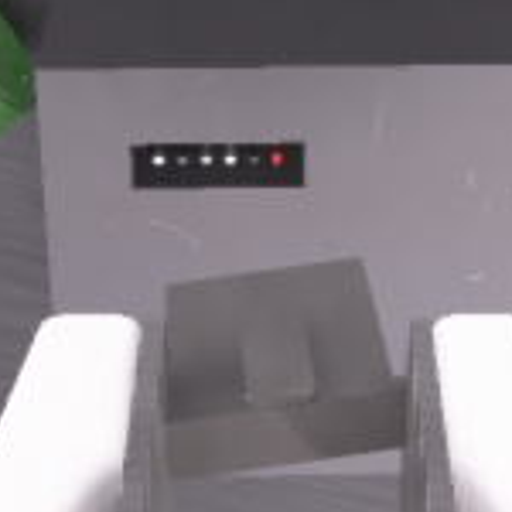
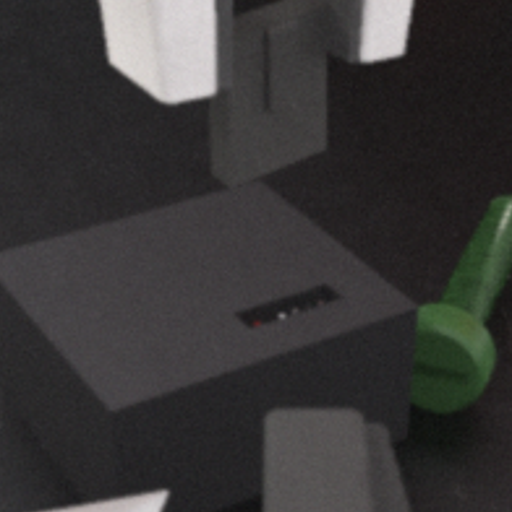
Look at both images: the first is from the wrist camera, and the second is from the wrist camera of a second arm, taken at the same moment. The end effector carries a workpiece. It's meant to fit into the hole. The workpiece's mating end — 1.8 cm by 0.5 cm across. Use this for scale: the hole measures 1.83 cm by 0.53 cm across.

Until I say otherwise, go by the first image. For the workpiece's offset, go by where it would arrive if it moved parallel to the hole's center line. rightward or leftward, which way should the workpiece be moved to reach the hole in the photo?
leftward
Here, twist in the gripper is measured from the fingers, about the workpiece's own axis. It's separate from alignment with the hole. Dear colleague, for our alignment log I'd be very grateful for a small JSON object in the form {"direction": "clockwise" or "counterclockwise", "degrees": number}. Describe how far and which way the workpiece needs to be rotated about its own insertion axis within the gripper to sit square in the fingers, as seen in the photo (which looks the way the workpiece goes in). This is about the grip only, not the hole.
{"direction": "clockwise", "degrees": 7}
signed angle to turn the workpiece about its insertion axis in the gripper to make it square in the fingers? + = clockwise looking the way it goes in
+7°
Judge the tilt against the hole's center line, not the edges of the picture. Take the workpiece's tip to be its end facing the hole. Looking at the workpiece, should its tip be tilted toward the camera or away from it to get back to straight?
toward
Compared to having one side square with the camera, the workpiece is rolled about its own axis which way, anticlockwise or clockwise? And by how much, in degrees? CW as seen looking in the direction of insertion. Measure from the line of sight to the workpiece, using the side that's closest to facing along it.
0°
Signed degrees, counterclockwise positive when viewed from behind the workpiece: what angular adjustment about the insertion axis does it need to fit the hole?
-7
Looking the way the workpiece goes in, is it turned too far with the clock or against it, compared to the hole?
Against it
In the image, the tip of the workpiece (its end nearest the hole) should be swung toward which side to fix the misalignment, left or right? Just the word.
right
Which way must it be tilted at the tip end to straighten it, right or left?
right
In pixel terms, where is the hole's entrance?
x=218, y=166
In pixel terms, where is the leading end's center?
x=266, y=293
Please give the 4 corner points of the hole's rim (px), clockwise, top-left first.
x=130, y=144, x=305, y=142, x=304, y=187, x=132, y=189
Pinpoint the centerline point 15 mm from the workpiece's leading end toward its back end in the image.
x=279, y=378
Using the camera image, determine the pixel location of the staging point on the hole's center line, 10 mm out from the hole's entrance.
x=217, y=210
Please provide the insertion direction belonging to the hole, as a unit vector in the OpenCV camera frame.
[-0.03, -0.48, 0.88]
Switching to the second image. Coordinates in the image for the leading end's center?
x=269, y=163
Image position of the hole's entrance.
x=289, y=305
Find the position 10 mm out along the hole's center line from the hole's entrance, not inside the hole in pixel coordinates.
x=290, y=254
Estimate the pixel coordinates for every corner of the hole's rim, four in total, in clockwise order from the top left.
x=233, y=313, x=326, y=283, x=343, y=298, x=249, y=328
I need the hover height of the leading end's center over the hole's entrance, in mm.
27.8
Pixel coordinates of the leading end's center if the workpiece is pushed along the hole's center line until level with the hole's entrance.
x=268, y=315
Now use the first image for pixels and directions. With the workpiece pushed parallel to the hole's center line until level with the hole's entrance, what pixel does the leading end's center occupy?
x=261, y=159
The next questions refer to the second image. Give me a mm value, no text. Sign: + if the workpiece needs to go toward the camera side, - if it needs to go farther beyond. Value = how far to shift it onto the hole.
-3.1
